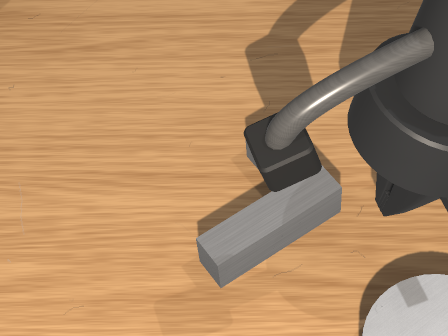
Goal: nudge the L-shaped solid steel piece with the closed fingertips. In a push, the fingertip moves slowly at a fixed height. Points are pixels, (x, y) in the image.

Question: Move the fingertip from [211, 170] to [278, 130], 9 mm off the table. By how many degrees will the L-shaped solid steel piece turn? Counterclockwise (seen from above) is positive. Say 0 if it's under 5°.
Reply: -32
